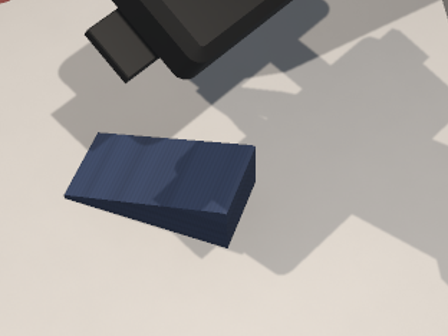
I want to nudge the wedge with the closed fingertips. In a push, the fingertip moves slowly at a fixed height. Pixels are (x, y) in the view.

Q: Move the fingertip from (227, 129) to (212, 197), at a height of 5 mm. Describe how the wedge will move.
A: It slides, and turns clockwise by about 40° (seen from above).
